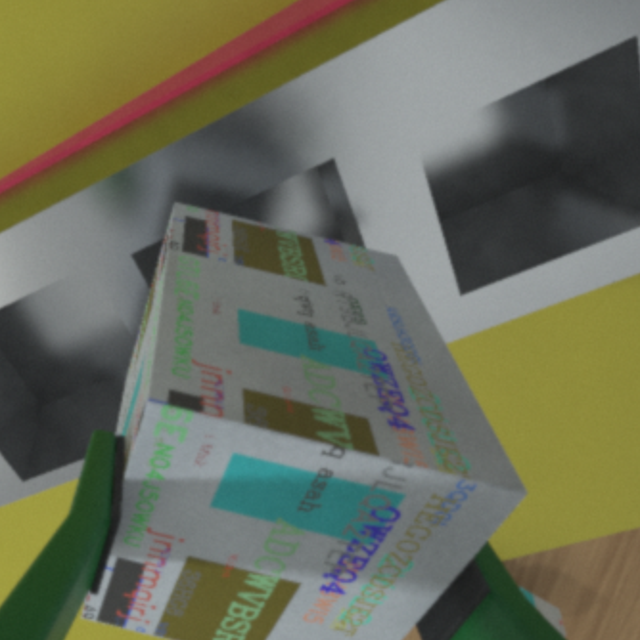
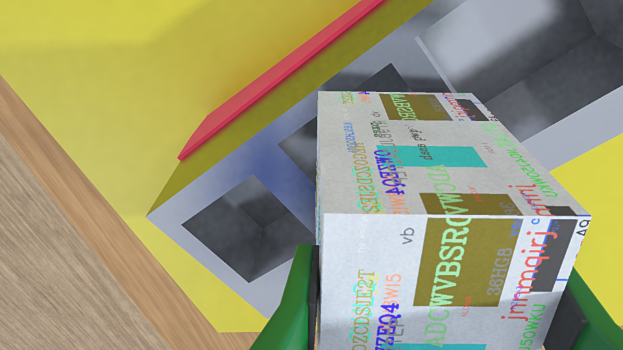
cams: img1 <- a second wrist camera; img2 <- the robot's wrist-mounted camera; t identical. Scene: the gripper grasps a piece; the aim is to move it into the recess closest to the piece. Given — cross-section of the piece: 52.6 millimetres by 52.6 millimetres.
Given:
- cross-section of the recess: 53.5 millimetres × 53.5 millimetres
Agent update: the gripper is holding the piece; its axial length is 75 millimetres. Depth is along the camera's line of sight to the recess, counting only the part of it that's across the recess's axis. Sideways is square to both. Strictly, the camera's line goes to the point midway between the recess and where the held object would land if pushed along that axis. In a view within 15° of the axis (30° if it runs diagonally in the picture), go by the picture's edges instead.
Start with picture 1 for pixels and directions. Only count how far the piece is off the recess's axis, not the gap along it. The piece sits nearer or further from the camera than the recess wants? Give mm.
Further, 1 mm.

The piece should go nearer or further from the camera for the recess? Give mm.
Nearer, 1 mm.

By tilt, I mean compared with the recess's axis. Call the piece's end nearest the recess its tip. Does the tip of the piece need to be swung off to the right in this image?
No.

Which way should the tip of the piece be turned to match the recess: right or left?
Left
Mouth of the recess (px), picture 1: x=266, y=295
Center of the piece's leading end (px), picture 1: x=248, y=322
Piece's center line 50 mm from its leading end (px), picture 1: x=261, y=456
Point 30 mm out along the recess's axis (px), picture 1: x=286, y=354
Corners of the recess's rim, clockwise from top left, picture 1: x=130, y=254, x=333, y=157, x=397, y=334, x=213, y=404
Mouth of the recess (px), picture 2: x=372, y=155
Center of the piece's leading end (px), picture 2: x=387, y=160
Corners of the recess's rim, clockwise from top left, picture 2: x=277, y=144, x=391, y=62, x=467, y=167, x=357, y=230
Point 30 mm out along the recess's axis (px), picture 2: x=376, y=199
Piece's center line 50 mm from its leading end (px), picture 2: x=414, y=243
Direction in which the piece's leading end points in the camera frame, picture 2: [0.00, -0.48, 0.88]
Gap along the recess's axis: 10 mm
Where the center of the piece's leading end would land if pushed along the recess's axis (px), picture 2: x=385, y=147
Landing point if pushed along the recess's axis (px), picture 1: x=244, y=304

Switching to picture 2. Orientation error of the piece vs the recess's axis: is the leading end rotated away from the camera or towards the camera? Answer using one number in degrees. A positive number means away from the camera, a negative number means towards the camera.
2

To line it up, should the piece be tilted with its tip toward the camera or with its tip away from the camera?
Tilt it 2° with its tip toward the camera.

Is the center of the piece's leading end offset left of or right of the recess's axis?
Right

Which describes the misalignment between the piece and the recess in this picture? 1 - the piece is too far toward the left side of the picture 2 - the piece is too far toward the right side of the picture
2
